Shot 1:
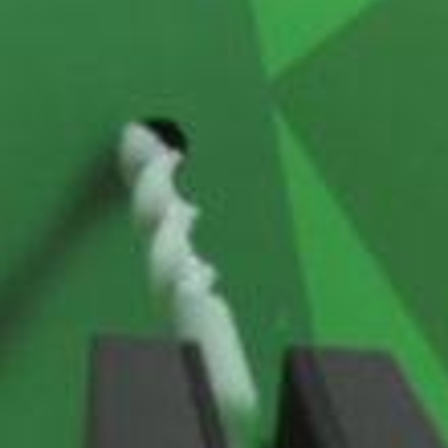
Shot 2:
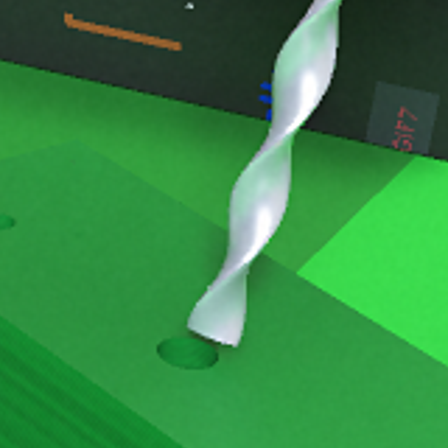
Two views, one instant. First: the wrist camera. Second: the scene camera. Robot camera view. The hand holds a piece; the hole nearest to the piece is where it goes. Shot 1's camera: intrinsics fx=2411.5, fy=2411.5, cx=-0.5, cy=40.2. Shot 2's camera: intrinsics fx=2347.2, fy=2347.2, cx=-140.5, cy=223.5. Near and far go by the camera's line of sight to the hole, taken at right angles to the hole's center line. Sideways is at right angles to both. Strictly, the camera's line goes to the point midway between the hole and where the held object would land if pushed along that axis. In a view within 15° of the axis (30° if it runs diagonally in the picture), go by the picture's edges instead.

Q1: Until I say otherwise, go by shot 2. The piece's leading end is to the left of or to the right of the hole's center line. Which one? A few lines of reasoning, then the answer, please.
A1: Leading end at [212, 335], hole at [187, 353]
Gap along the axis ≈ 2.1 mm
Pushed straight in, it lands at [208, 355]
Its miss has a component of 21.2 px to the right
Scale that way ≈ 11.31 px/mm
Offset = 21.2 / 11.31 = 1.9 mm
=> right
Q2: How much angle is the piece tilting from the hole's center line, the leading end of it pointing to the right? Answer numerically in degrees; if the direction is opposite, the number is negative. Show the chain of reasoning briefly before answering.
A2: Leading end at [212, 335]
20 mm back along its center line: [284, 125]
If it were straight, that would be at [245, 134]
The difference has a component of 37.6 px to the right
At about 11.8 px/mm, that's 37.6 / 11.8 = 3.2 mm
Its rear end leans asin(3.2 / 20) = 9° that way, so its leading end points to the left
=> -9
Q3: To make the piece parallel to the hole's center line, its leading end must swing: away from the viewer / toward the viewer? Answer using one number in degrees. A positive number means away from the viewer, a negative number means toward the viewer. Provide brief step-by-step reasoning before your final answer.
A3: If it were straight, the piece would be seen about 60° from end-on
It's seen about 74° from end-on
Its rear end leans 74 - 60 = 14° away from the viewer, so its leading end points toward the viewer
=> 14
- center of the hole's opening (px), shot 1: [156, 149]
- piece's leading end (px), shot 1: [146, 146]
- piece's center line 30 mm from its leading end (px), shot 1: [184, 287]
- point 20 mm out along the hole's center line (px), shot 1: [252, 208]
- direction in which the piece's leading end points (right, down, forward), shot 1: [-0.03, -0.29, 0.96]
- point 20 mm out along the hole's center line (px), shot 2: [219, 153]
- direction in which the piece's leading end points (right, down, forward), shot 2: [-0.27, 0.92, 0.27]
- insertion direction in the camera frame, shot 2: [-0.07, 0.88, 0.47]
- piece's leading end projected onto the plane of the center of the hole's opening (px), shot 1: [137, 141]
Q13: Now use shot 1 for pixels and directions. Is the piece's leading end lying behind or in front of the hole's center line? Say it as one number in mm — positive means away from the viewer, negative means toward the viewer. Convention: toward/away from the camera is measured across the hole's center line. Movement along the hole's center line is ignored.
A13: -1.9
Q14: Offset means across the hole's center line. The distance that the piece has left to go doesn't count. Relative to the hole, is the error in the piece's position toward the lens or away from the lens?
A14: Toward the lens
